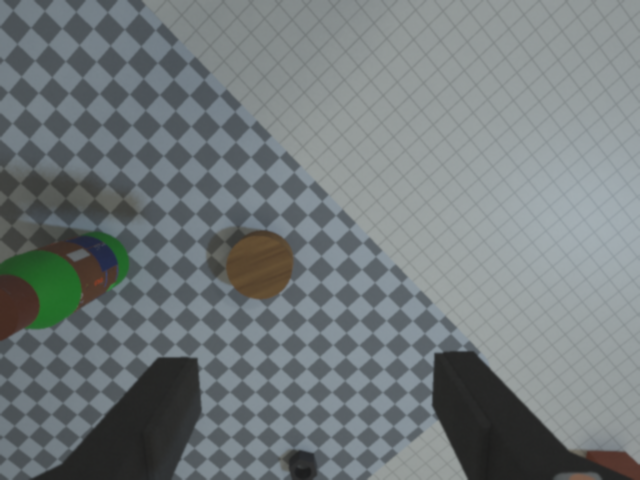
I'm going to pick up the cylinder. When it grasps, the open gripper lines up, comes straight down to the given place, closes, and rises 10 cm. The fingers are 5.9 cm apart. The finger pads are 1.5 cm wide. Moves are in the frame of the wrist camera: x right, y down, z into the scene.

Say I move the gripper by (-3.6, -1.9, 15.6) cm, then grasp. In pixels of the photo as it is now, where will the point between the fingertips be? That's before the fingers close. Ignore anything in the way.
(263, 266)

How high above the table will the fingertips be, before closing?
1.4 cm

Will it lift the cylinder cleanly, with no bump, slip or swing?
Yes.

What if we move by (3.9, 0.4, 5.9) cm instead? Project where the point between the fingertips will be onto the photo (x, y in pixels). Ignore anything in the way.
(413, 339)

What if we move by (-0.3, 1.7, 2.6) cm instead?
(309, 404)

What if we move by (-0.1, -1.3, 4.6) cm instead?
(316, 301)

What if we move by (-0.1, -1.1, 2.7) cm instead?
(315, 315)
